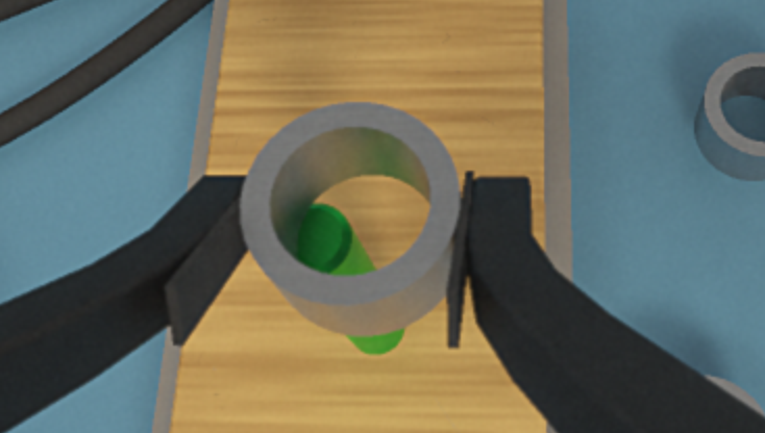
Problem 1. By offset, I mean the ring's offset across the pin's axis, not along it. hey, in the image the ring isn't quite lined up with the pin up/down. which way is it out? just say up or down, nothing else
down
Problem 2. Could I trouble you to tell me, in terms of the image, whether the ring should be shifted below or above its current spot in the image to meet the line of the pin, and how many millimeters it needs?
Above, 1 mm
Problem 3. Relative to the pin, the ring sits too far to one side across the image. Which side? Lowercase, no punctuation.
right
